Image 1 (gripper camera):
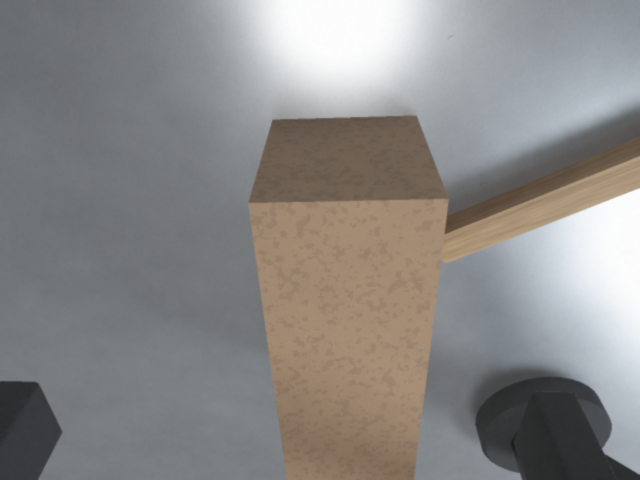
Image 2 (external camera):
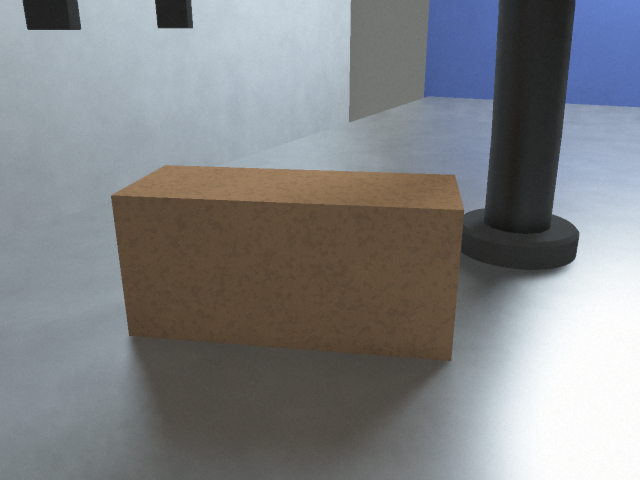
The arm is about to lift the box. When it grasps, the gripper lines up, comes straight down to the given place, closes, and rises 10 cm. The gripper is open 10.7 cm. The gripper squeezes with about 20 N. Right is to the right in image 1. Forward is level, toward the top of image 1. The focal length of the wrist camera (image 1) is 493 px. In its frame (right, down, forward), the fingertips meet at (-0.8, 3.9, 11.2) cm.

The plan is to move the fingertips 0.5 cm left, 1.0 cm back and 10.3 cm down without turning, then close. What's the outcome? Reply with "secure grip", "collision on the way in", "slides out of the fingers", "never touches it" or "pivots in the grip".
collision on the way in

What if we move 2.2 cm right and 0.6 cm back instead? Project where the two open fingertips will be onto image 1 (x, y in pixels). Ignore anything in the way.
(153, 427) and (611, 436)

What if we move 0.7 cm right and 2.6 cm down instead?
(122, 329) and (517, 336)

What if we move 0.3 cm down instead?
(59, 395) and (516, 405)
